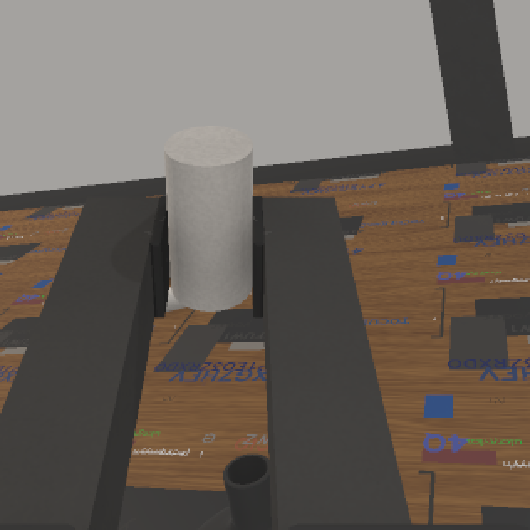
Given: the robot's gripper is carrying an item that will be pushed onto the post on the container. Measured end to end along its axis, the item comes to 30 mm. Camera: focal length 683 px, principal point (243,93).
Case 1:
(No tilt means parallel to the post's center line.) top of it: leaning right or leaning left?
right
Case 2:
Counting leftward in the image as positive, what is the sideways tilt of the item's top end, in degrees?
-8°
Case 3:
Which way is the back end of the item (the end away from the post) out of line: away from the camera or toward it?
Toward it
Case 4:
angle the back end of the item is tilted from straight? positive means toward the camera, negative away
+17°
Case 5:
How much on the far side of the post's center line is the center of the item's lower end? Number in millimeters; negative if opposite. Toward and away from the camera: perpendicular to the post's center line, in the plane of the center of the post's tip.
-0.4
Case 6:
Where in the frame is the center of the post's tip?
(247,469)
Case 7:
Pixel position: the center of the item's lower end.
(211,285)
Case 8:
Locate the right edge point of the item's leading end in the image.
(251,280)
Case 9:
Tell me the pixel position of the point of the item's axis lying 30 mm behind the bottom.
(208,147)
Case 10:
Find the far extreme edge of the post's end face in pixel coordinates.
(244,454)
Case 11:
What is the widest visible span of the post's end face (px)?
51 px
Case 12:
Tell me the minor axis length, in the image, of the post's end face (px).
33 px
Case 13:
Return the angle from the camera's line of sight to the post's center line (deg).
55°
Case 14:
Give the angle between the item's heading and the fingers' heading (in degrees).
90°
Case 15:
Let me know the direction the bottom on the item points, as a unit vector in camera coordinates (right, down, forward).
[0.00, 0.92, 0.39]
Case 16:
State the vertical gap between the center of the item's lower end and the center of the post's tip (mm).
39.6 mm
